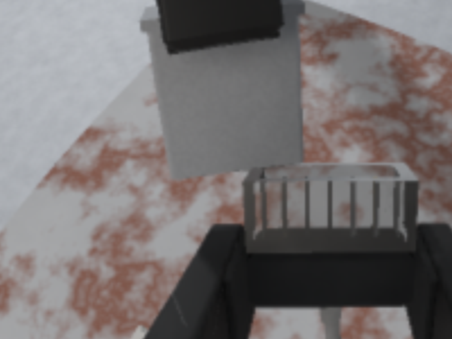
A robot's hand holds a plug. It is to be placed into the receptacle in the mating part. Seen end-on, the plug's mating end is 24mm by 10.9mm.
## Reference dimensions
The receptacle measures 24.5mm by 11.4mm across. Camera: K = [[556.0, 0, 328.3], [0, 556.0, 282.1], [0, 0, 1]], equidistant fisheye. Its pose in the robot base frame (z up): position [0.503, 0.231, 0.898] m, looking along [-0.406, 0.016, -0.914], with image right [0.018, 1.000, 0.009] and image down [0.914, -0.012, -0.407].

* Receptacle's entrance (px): [330, 171]
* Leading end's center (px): [235, 158]
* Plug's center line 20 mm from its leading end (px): [225, 54]
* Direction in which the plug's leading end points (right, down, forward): [0.01, 0.76, 0.65]
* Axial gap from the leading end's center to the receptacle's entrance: 0.002 m
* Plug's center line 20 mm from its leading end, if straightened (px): [231, 49]
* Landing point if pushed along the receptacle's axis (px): [236, 171]

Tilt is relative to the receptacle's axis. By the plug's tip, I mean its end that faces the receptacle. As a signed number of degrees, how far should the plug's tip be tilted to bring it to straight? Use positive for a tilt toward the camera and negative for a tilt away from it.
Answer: +18°

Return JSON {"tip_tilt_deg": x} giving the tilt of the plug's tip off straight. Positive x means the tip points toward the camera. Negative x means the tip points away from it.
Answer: {"tip_tilt_deg": -18}

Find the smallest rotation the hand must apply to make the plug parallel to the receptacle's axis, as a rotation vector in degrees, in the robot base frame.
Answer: [0, -18, 0]

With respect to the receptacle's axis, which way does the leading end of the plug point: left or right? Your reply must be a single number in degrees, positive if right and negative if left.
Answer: +2

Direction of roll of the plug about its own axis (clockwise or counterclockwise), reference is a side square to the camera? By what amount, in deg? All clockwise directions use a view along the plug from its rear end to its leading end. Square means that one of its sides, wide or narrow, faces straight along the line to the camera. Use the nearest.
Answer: Counterclockwise, 1°

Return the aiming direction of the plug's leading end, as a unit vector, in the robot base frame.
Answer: [0.43, 0.01, -0.90]

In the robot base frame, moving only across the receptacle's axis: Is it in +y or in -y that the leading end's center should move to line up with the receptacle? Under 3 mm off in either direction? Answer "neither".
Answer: +y

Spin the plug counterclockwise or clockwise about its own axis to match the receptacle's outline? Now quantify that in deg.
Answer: Clockwise, 11°

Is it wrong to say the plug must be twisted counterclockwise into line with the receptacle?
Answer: Yes

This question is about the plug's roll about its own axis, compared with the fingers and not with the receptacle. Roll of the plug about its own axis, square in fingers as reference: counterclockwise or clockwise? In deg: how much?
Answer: Clockwise, 1°
